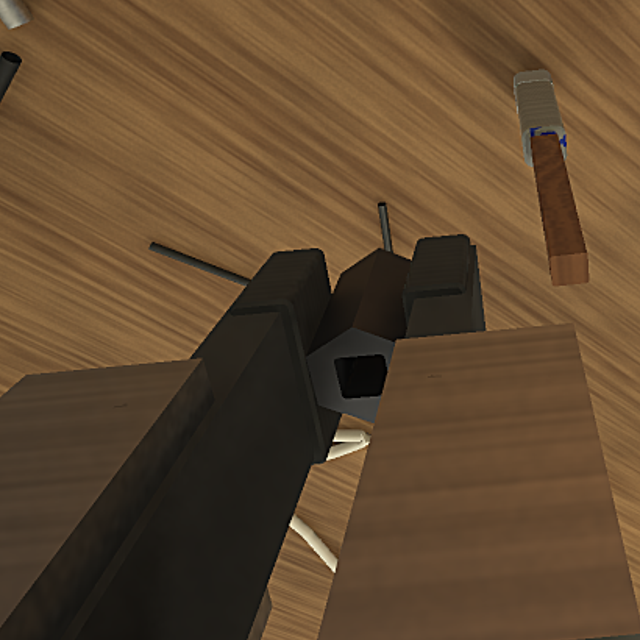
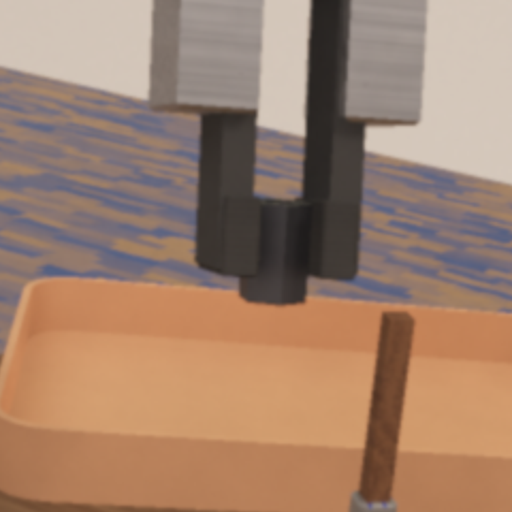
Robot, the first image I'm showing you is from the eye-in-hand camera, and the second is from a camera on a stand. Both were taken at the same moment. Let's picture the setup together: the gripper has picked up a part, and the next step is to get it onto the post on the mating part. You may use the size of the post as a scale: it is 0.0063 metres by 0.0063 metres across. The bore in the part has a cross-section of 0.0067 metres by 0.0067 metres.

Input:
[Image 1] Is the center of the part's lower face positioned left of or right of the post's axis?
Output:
Left
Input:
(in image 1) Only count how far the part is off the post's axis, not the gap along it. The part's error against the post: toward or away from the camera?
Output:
Away
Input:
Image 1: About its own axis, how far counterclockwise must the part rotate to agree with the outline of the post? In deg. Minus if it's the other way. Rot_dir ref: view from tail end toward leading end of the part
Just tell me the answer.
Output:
1
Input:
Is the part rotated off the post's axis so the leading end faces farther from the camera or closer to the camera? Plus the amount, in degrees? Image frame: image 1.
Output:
7° farther
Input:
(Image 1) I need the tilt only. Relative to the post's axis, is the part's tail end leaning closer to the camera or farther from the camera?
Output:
Closer
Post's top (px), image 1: [569, 269]
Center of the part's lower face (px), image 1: [387, 289]
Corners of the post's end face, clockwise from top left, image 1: [549, 256], [587, 252], [589, 282], [552, 286]
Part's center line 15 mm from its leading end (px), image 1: [372, 343]
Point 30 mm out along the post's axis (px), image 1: [597, 408]
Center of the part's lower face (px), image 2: [272, 300]
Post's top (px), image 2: [398, 315]
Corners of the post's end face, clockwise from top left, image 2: [381, 311], [406, 311], [415, 319], [390, 319]
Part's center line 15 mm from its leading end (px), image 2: [276, 234]
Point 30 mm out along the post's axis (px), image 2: [415, 190]
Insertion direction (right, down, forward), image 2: [-0.14, 0.95, 0.28]
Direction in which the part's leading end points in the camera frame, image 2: [-0.08, 0.98, 0.16]
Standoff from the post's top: 2 mm
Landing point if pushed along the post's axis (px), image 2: [271, 310]
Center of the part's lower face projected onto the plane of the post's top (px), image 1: [389, 280]
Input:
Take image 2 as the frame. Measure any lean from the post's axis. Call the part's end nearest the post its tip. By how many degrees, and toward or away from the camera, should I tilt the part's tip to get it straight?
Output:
7 degrees, away from the camera.
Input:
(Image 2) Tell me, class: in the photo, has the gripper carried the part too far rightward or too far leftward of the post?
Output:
It has carried it too far leftward.
